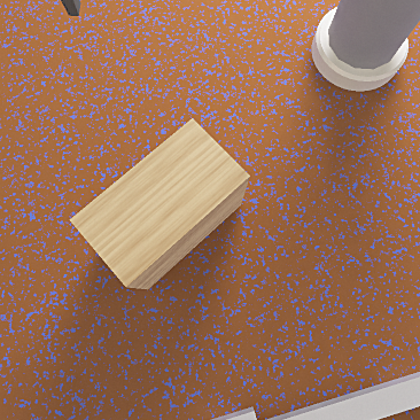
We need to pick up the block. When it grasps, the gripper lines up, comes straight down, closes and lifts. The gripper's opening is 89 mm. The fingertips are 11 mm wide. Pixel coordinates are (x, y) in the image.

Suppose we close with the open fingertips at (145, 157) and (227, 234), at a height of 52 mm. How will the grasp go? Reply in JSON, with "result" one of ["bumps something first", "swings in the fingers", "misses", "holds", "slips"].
{"result": "holds"}
